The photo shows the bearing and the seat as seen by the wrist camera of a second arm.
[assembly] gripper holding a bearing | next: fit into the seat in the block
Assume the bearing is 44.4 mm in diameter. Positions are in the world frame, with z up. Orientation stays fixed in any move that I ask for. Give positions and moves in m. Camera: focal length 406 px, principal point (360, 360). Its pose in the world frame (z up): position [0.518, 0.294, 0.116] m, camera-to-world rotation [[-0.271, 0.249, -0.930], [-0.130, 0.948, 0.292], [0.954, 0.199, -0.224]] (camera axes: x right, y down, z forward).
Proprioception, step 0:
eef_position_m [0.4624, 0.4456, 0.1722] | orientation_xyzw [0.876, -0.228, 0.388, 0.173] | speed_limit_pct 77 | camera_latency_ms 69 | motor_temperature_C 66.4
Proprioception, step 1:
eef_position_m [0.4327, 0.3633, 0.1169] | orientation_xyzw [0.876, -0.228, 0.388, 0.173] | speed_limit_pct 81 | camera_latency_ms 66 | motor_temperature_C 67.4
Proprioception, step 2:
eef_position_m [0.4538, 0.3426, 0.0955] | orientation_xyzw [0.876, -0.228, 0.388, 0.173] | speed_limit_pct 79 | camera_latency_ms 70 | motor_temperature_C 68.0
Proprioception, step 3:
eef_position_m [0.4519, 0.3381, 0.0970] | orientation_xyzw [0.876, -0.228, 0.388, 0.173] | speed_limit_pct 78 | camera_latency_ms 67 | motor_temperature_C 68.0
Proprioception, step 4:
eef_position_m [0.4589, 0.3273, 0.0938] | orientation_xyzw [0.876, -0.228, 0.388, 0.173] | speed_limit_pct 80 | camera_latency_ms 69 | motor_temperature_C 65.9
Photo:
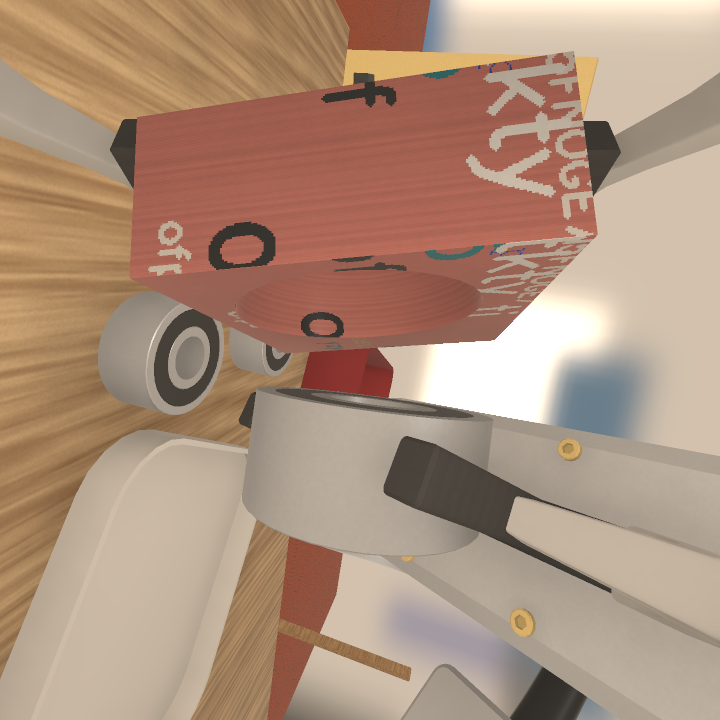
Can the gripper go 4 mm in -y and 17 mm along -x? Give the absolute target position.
[0.4419, 0.3233, 0.0938]

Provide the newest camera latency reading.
69 ms
